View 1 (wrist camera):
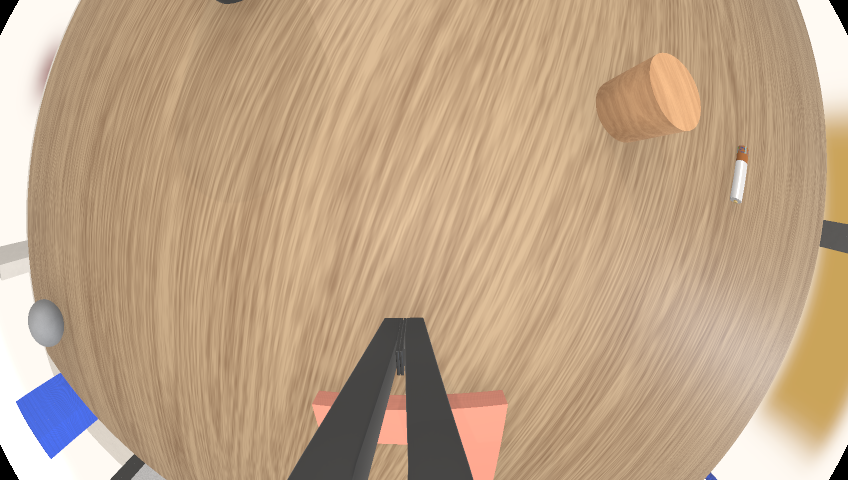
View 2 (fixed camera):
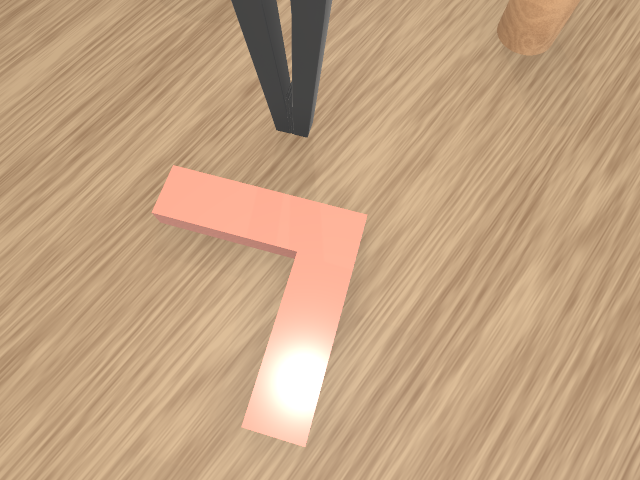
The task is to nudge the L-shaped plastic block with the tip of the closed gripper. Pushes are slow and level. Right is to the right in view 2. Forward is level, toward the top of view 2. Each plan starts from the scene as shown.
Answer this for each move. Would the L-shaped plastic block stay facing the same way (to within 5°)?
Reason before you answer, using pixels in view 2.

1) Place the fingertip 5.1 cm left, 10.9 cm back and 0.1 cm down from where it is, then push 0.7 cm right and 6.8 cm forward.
Center of mass: (277, 270)
Path: (182, 322) to (209, 193)
Looking along the push, its line passes 4.2 cm left of the center of mass.
Pushing on the left turns it clockwise.
Answer: No.

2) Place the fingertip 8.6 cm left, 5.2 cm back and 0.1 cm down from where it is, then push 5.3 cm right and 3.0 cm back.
Center of mass: (277, 270)
Path: (127, 211) to (224, 266)
Looking along the push, its line passes 1.1 cm right of the center of mass.
The fingertip meets that side 66° from head-on, so it slides along it, and the force ends up near the center of mass.
Answer: Yes.

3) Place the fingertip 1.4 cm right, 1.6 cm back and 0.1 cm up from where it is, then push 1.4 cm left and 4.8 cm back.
Center of mass: (277, 270)
Path: (319, 149) to (292, 231)
Looking along the push, its line passes 0.1 cm left of the center of mass.
That leaves almost no lever to turn it.
Answer: Yes.

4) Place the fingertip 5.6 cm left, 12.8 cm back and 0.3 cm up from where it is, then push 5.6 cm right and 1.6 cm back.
Center of mass: (277, 270)
Path: (163, 362) to (287, 399)
Looking along the push, its line passes 5.6 cm right of the center of mass.
Pushing on the right turns it counterclockwise.
Answer: No.

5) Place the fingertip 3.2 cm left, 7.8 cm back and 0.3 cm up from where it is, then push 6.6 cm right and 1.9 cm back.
Center of mass: (277, 270)
Path: (225, 256) to (360, 293)
Looking along the push, its line passes 0.1 cm right of the center of mass.
That leaves almost no lever to turn it.
Answer: Yes.

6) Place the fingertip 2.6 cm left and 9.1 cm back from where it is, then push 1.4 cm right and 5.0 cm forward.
Center of mass: (277, 270)
Path: (237, 284) to (270, 192)
Looking along the push, its line passes 1.7 cm left of the center of mass.
Pushing on the left turns it clockwise.
Answer: No.
